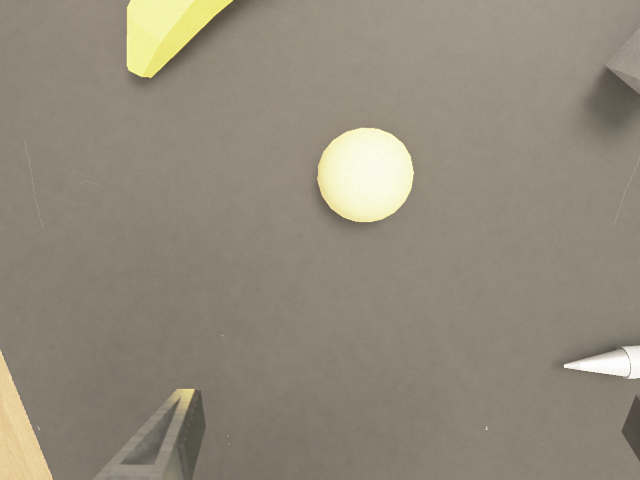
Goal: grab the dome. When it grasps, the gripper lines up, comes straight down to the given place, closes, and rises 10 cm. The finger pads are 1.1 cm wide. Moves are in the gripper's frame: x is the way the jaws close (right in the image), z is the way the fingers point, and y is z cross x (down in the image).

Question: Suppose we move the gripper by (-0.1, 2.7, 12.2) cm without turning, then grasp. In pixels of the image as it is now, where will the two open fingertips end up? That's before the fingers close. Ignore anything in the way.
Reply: (264, 245) and (470, 247)

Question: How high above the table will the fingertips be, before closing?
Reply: 1.1 cm

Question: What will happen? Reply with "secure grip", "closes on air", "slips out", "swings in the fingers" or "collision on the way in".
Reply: closes on air
